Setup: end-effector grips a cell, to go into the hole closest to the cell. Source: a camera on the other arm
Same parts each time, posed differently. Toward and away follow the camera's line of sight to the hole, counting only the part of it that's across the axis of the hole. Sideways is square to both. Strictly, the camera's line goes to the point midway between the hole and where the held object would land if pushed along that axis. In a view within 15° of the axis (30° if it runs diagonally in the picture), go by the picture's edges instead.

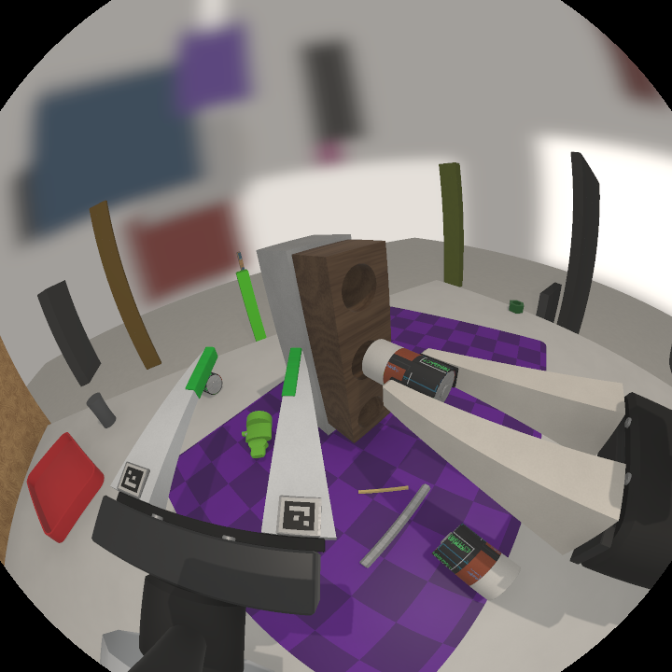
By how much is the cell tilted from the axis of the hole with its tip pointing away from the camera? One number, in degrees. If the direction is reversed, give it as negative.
-1

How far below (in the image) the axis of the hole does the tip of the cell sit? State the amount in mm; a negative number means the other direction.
-3.7

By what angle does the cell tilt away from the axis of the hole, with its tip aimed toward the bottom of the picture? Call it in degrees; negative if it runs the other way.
-1

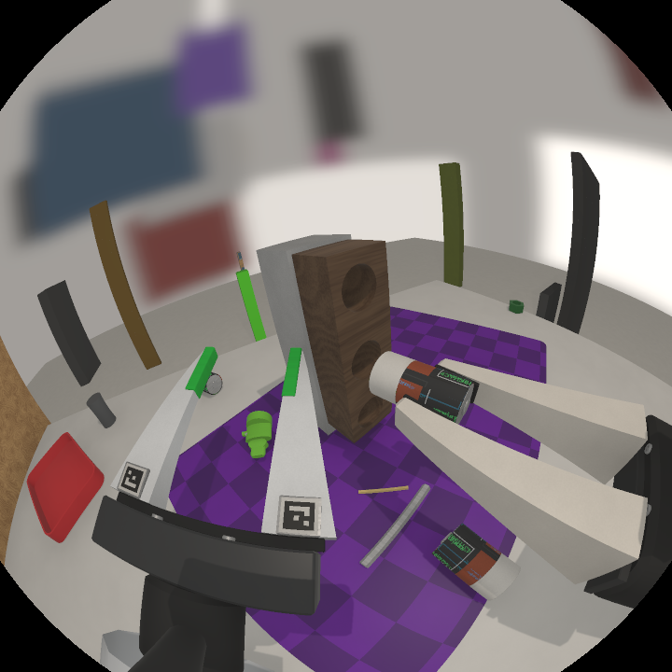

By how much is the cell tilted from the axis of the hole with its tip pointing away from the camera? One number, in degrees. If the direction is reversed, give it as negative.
-4

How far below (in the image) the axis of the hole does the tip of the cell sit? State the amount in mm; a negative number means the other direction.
2.6

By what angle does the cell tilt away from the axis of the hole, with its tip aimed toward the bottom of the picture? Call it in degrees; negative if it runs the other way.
3

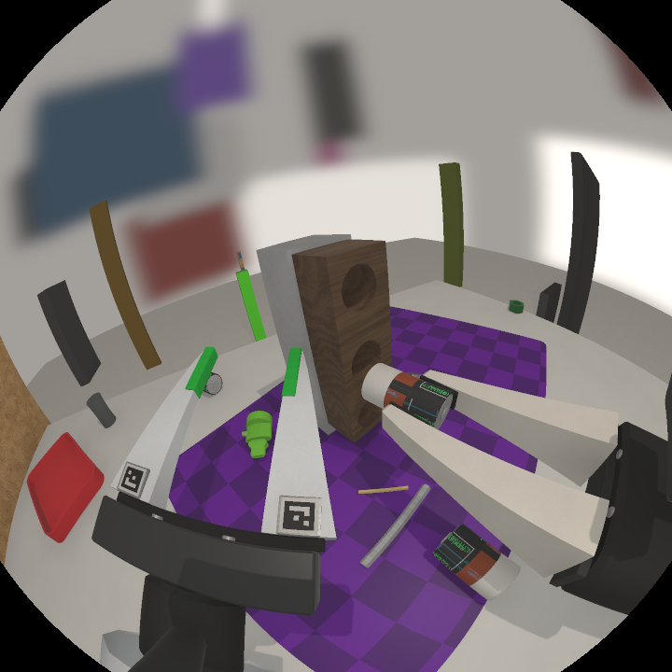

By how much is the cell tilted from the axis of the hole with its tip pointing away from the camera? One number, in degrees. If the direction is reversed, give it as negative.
-4

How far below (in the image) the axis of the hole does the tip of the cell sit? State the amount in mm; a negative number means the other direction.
10.0

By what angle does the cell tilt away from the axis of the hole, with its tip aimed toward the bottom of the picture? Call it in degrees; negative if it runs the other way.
3

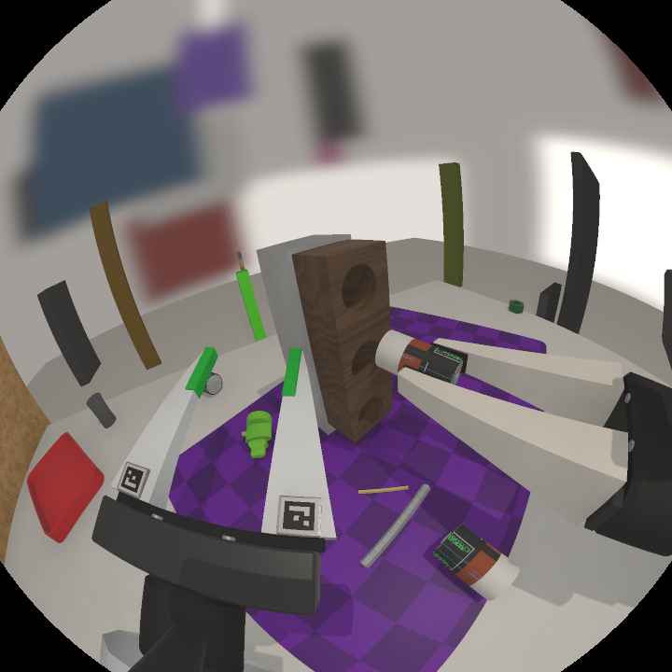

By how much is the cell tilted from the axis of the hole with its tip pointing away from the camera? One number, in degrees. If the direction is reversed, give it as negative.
-9

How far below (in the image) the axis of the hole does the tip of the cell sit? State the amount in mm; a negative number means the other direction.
-12.1

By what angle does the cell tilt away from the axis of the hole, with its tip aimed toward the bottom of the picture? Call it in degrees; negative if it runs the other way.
0

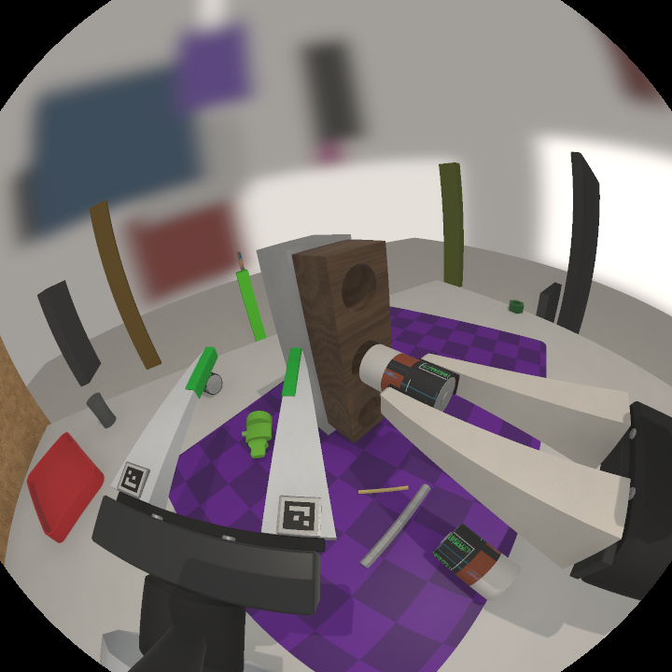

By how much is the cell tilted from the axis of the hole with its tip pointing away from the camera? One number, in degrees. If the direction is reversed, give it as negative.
0

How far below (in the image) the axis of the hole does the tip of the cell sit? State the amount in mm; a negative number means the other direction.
0.2

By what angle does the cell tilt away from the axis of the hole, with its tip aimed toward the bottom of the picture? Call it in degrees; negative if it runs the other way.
0

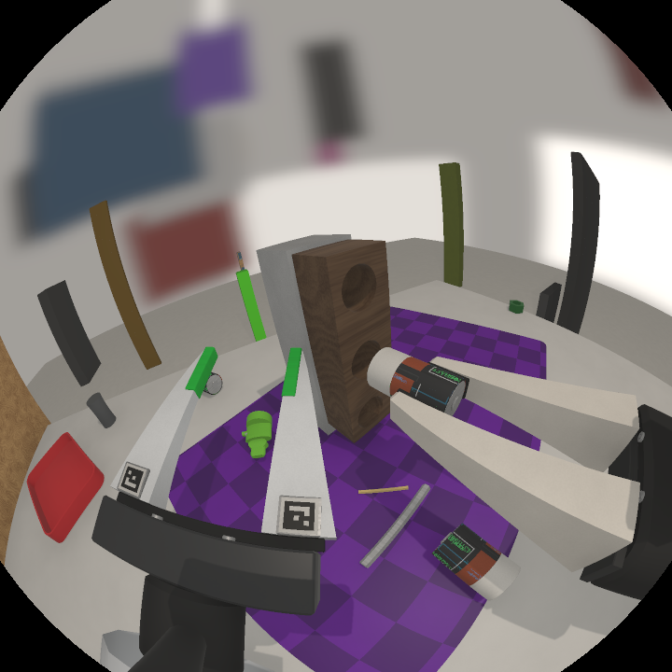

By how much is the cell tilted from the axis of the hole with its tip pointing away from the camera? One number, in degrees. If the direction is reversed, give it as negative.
0

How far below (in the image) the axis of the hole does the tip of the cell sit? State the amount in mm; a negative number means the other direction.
0.0

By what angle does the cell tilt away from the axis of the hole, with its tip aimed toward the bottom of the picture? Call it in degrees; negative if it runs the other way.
0

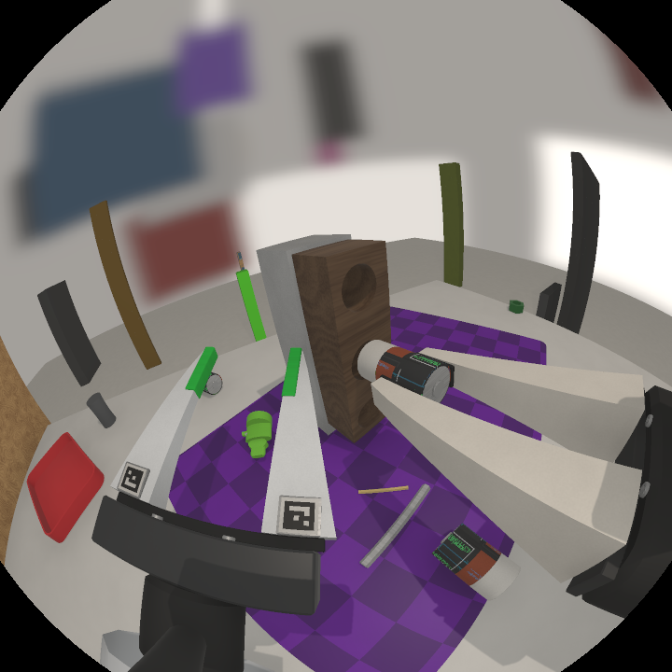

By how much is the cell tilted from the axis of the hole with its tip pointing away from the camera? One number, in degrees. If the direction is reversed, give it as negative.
10

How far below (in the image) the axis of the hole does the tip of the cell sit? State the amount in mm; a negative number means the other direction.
-2.2

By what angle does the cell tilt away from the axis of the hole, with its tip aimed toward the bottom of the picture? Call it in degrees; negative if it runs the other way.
0

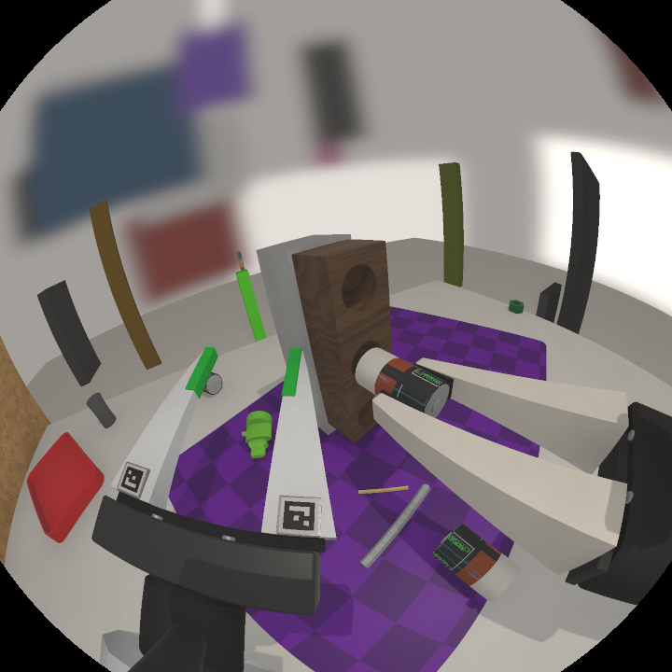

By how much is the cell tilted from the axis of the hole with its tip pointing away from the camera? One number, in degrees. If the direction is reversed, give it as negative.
3

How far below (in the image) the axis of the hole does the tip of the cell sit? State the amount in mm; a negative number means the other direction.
2.7

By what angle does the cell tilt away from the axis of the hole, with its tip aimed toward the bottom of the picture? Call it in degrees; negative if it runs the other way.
-3
